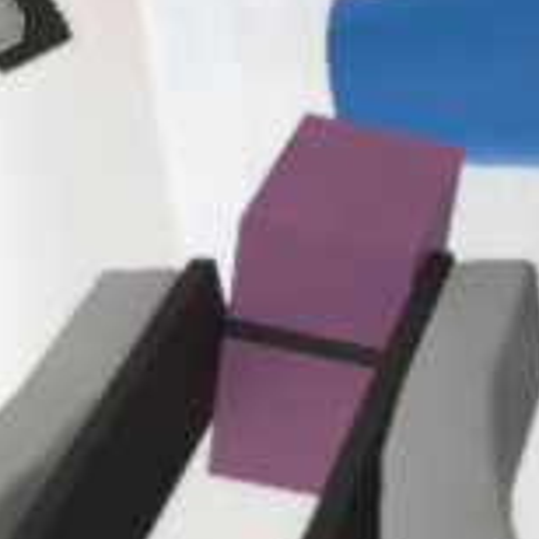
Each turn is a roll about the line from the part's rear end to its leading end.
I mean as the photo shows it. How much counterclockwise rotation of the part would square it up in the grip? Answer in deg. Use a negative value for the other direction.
17
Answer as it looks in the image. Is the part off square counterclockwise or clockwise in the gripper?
Clockwise
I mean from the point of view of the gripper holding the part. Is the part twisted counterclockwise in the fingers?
No
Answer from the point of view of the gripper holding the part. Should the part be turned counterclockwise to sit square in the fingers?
Yes
